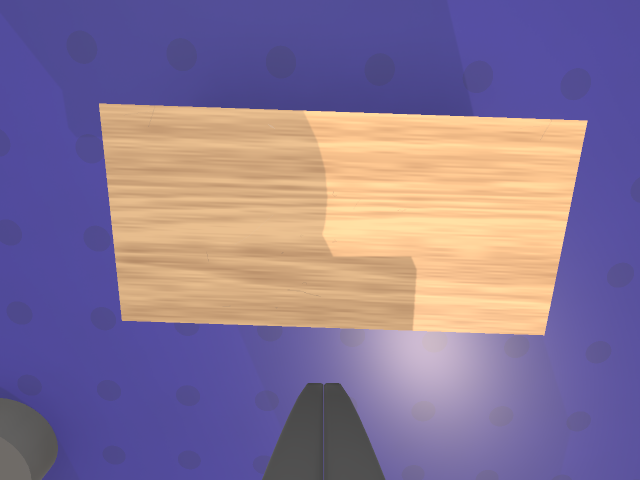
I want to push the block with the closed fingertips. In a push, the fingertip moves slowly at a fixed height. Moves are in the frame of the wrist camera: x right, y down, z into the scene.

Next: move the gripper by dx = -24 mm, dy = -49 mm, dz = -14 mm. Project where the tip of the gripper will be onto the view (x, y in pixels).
(251, 258)

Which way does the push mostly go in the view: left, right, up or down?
up

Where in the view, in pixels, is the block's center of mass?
(334, 200)

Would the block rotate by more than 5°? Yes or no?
Yes
